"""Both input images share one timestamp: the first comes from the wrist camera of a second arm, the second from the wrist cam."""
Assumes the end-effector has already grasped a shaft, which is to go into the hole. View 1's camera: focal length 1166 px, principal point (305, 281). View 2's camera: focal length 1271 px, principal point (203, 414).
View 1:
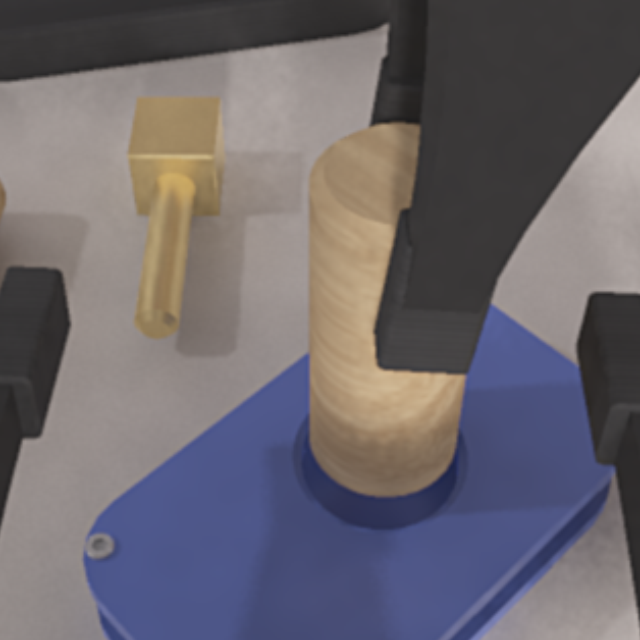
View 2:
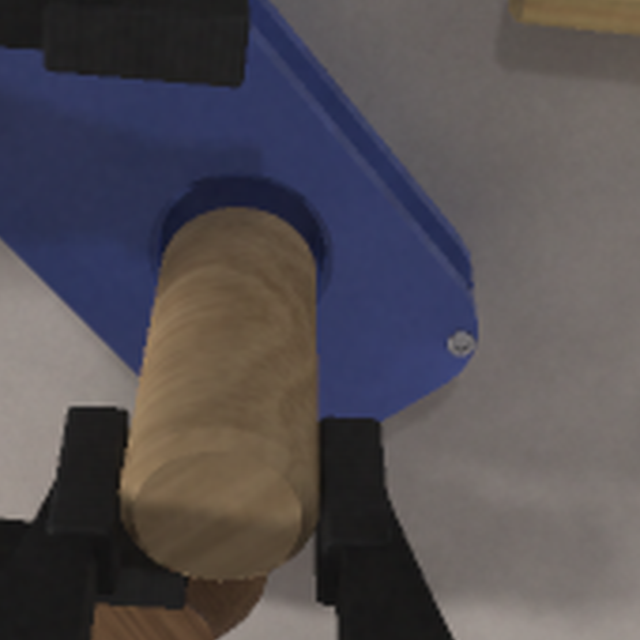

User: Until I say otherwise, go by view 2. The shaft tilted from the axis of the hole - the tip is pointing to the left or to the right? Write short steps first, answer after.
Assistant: Tip at (238, 271)
50 mm back along its center line: (221, 471)
If it were straight, that would be at (201, 469)
The difference has a component of 19.9 px to the right
At about 8.04 px/mm, that's 19.9 / 8.04 = 2.5 mm
Its rear end leans asin(2.5 / 50) = 3° that way, so its tip points to the left
=> Left

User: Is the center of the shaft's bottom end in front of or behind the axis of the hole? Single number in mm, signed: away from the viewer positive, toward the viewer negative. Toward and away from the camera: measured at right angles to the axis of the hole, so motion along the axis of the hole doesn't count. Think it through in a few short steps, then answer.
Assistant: View 2: tip at (238, 271), hole at (240, 257)
View 1: tip at (382, 441), hole at (380, 455)
Let g be the gap along the axis, d the offset away from view 2's camera, and s the offset to the right in view 2
s ≈ 0.1 mm
In view 2 it looks 2.0 mm out along the axis: 0.49 g + 0.87 d = 2.0
In view 1 it looks 0.1 mm across the axis (right is positive): 1.0 d - 0.01 s = 0.1
Solving: g = 3.9 mm, d = 0.1 mm
=> 0.1
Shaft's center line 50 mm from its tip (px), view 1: (397, 222)
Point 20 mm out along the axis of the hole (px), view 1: (385, 385)
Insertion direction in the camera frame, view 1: [0.00, 0.65, 0.76]
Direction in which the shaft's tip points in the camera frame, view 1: [0.00, 0.69, 0.72]
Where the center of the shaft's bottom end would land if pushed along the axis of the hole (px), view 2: (241, 258)
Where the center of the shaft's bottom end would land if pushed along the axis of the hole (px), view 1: (381, 454)

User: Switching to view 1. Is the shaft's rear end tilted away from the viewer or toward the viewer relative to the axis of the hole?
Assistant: Away

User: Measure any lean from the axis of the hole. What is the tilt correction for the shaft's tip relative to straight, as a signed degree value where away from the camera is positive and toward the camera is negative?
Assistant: +3°
